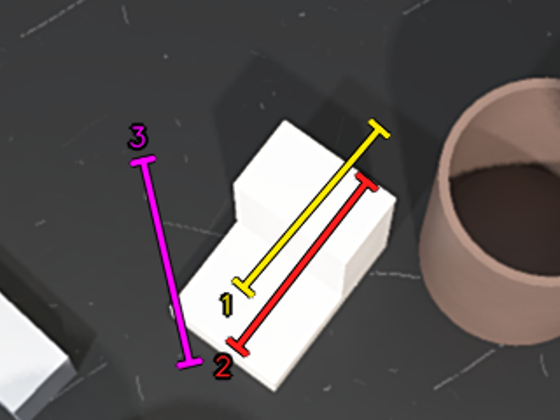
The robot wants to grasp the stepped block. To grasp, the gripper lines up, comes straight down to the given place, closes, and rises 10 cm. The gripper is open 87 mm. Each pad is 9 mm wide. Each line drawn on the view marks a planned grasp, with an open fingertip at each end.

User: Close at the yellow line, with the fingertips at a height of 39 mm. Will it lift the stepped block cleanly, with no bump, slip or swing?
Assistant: Yes
